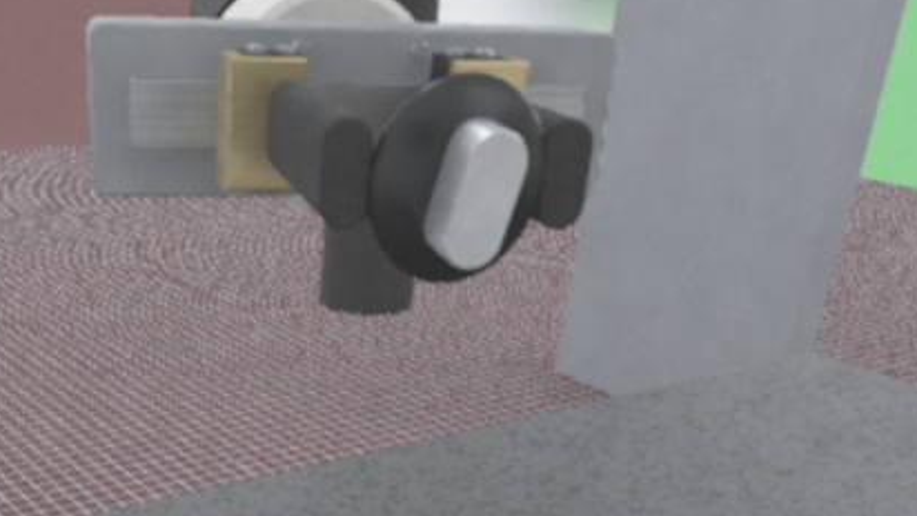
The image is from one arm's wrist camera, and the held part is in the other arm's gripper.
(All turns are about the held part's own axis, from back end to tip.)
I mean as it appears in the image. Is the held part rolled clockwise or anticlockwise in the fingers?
Clockwise
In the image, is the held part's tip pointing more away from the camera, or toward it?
Toward
